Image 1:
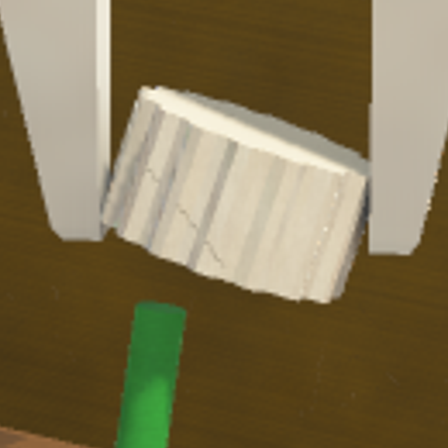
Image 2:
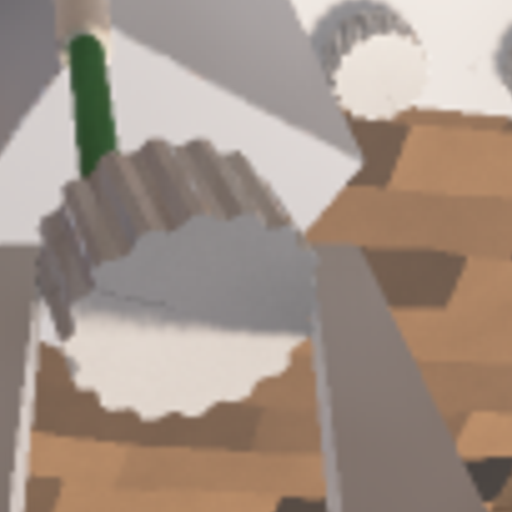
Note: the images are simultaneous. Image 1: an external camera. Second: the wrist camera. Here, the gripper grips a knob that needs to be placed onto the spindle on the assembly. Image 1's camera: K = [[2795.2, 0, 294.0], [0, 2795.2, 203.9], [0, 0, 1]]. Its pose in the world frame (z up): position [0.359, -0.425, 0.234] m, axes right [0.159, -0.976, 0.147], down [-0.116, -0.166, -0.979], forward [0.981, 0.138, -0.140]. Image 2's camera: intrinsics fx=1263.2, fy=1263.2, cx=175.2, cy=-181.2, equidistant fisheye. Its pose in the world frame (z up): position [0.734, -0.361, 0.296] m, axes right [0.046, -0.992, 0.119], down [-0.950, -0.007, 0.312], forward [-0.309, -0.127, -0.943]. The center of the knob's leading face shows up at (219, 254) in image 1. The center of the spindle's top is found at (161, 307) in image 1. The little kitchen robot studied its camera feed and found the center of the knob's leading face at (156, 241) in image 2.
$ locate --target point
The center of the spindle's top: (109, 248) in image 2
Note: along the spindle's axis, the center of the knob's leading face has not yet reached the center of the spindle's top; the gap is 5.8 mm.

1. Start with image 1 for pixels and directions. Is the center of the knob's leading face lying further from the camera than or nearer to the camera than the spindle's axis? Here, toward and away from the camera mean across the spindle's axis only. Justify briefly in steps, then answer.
Image 1: leading end at (219, 254), spindle at (161, 307)
Image 2: leading end at (156, 241), spindle at (109, 248)
Let g be the gap along the axis, d the offset away from image 1's camera, and s the offset to the right in image 1
s ≈ 5.3 mm
In image 1 it looks 6.5 mm out along the axis: 0.98 g + 0.18 d = 6.5
In image 2 it looks -0.1 mm out along the axis: 0.61 g - 0.79 d - 0.04 s = -0.1
Solving: g = 5.8 mm, d = 4.4 mm
Final answer: further
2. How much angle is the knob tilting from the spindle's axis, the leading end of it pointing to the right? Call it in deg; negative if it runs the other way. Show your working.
Leading end at (219, 254)
10 mm back along its center line: (249, 166)
If it were straight, that would be at (233, 162)
The difference has a component of 17.3 px to the right
At about 9.4 px/mm, that's 17.3 / 9.4 = 1.8 mm
Its back end leans asin(1.8 / 10) = 10° that way, so its leading end points to the left
Final answer: -10
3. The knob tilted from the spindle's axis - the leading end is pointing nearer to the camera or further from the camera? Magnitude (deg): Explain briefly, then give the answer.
If it were straight, the knob would be seen about 81° from end-on
It's seen about 79° from end-on
Its back end leans 81 - 79 = 2° nearer to the camera, so its leading end points further from the camera
Final answer: further, 2 degrees
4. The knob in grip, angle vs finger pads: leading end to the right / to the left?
left
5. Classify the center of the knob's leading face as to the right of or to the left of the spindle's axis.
right
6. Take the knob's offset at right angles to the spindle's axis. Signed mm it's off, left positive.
-5.3 mm
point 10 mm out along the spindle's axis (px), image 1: (174, 214)
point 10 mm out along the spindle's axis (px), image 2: (117, 304)
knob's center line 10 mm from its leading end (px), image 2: (184, 297)
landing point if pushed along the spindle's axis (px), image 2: (150, 210)
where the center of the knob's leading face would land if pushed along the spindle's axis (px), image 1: (211, 307)
